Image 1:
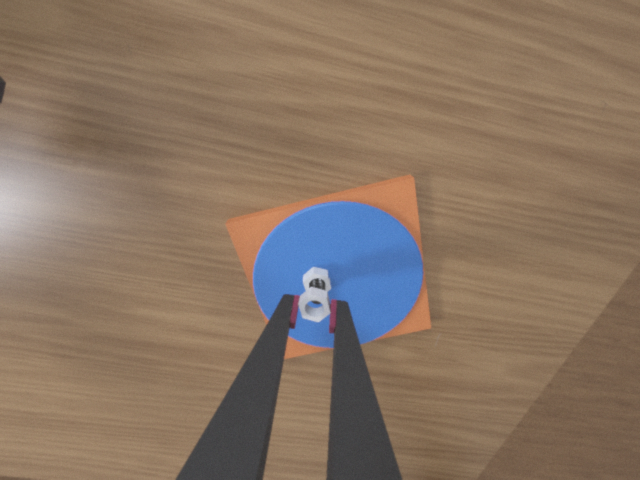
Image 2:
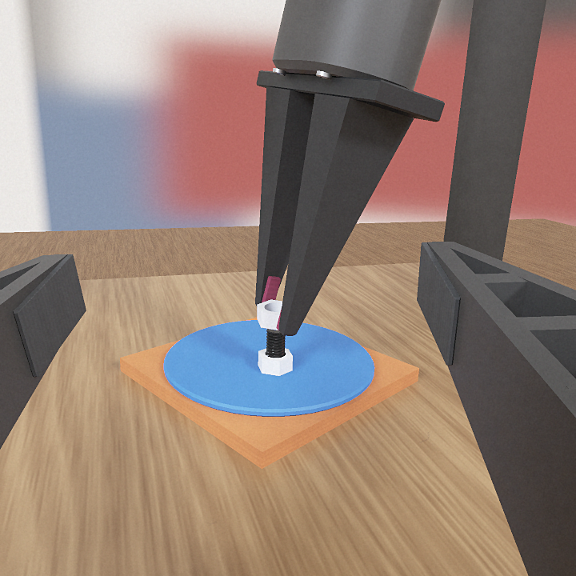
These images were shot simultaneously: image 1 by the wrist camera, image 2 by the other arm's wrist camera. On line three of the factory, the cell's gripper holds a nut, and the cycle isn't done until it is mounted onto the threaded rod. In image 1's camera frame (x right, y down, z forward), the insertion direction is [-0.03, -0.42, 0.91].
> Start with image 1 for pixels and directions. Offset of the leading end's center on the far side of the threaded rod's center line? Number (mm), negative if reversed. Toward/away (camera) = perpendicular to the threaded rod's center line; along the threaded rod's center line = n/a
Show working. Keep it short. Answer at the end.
Image 1: leading end at (315, 300), threaded rod at (317, 298)
Image 2: leading end at (274, 322), threaded rod at (276, 329)
Let g be the gap along the axis, d the offset away from image 1's camera, and s the offset to the right in image 1
s ≈ -1.2 mm
In image 1 it looks 0.9 mm out along the axis: 0.58 g + 0.81 d + 0.01 s = 0.9
In image 2 it looks 2.7 mm out along the axis: 0.93 g + 0.2 d + 0.32 s = 2.7
Solving: g = 3.6 mm, d = -1.5 mm
Answer: -1.5

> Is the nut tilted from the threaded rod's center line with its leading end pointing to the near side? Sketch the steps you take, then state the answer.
If it were straight, the nut would be seen about 36° from end-on
It's seen about 33° from end-on
Its tail end leans 36 - 33 = 3° to the near side, so its leading end points to the far side
Answer: no

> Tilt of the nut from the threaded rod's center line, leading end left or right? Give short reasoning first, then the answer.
Leading end at (315, 300)
10 mm back along its center line: (313, 312)
If it were straight, that would be at (315, 313)
The difference has a component of 1.9 px left
At about 2.32 px/mm, that's 1.9 / 2.32 = 0.8 mm
Its tail end leans asin(0.8 / 10) = 5° that way, so its leading end points right
Answer: right
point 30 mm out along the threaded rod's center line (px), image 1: (320, 344)
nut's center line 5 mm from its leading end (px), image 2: (275, 311)
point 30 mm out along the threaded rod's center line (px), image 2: (278, 257)
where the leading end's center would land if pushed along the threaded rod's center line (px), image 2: (274, 330)
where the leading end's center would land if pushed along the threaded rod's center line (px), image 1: (315, 295)

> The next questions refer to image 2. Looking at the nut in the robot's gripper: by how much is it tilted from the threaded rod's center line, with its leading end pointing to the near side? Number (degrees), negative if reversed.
-6
